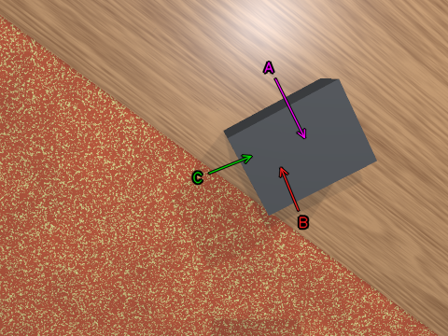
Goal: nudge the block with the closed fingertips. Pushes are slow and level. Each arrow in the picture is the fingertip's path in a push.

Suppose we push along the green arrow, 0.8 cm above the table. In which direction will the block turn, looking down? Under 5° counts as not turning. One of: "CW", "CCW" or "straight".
straight
